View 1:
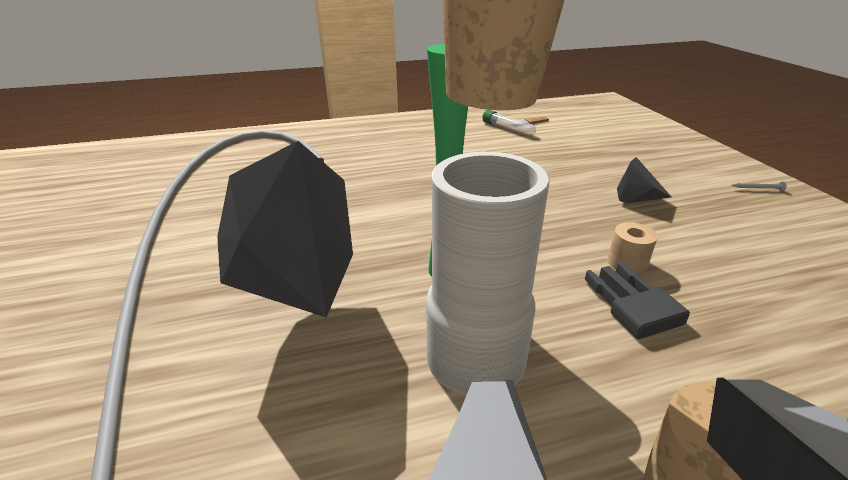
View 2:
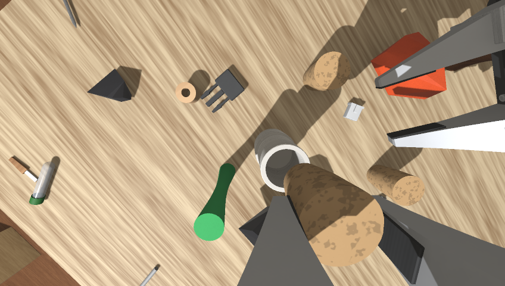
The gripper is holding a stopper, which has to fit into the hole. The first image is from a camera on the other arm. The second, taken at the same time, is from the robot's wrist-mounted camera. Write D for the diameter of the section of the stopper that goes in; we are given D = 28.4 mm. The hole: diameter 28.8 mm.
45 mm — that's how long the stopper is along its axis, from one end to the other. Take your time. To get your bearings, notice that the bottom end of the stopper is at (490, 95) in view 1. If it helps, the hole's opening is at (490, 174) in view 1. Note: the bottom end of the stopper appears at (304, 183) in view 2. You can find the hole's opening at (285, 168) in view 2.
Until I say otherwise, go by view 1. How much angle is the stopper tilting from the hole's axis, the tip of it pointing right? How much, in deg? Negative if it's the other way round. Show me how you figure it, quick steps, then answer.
Tip at (490, 95)
20 mm back along its center line: (500, 11)
If it were straight, that would be at (496, 10)
The difference has a component of 4.1 px right
At about 4.2 px/mm, that's 4.1 / 4.2 = 1.0 mm
Its back end leans asin(1.0 / 20) = 3° that way, so its tip points left
=> -3
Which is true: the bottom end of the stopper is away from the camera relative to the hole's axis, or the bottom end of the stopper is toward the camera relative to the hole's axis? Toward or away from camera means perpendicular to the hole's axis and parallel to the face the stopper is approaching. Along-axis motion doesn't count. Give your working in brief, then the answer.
View 1: tip at (490, 95), hole at (490, 174)
View 2: tip at (304, 183), hole at (285, 168)
Let g be the gap along the axis, d the offset away from view 1's camera, and s the offset to the right in view 1
s ≈ -1.4 mm
In view 1 it looks 20.6 mm out along the axis: 0.9 g + 0.43 d = 20.6
In view 2 it looks 4.7 mm across the axis (right is positive): -0.94 d + 0.34 s = 4.7
Solving: g = 25.5 mm, d = -5.5 mm
=> toward
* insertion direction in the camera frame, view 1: [0.00, 0.82, 0.57]
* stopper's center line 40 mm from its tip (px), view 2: (334, 220)
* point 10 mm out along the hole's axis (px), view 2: (288, 173)
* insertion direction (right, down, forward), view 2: [-0.01, -0.18, 0.98]
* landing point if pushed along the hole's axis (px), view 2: (293, 169)
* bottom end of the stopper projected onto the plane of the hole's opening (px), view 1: (484, 182)
